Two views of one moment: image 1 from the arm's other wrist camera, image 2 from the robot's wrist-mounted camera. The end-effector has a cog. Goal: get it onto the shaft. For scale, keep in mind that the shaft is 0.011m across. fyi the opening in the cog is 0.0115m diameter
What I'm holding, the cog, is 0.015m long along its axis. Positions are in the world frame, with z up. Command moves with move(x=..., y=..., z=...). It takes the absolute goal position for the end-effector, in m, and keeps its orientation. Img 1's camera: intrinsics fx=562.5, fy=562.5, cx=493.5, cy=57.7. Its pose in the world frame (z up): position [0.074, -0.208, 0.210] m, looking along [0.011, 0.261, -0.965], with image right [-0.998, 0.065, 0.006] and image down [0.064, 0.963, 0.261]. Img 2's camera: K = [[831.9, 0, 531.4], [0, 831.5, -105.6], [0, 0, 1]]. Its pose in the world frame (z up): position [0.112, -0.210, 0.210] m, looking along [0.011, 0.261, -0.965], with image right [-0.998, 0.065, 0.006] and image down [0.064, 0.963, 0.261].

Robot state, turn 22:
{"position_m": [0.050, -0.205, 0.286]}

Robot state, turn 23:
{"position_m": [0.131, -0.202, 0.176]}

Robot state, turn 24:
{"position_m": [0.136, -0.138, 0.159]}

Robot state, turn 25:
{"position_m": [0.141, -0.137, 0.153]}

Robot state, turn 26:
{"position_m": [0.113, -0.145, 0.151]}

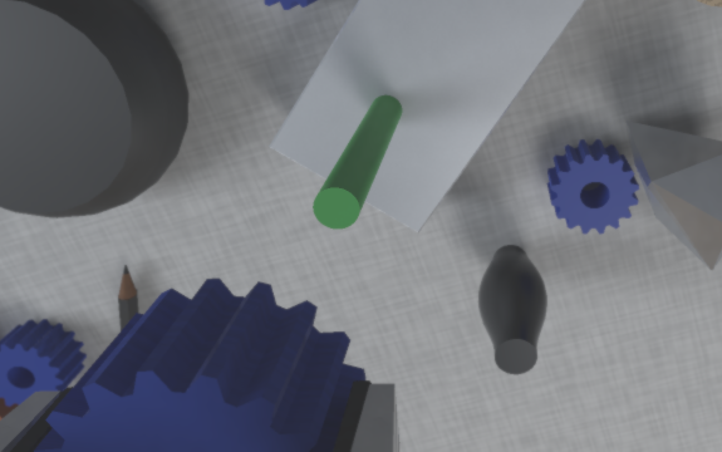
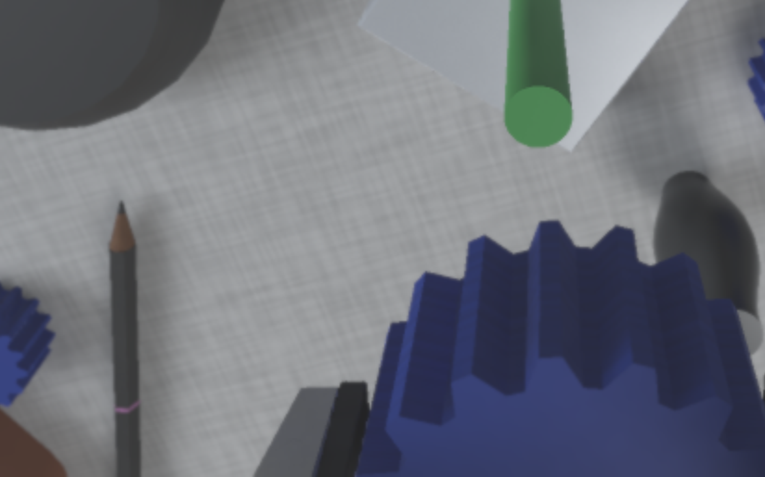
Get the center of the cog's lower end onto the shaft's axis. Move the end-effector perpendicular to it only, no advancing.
move(x=0.115, y=-0.140, z=0.151)

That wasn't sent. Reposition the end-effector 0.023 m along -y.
move(x=0.113, y=-0.168, z=0.151)
